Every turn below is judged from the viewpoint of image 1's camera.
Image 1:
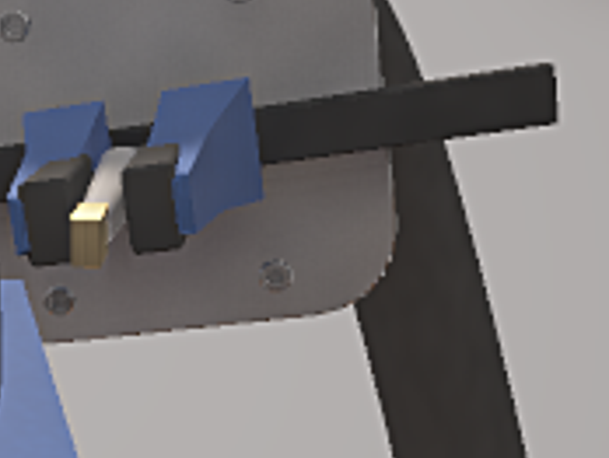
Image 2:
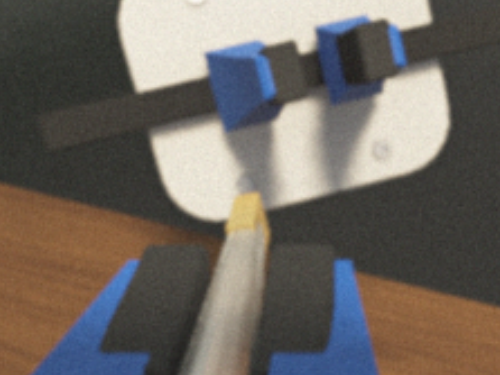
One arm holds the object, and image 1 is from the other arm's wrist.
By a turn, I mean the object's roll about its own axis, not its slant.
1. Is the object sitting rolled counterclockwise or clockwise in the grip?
Clockwise
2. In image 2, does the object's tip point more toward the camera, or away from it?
Away
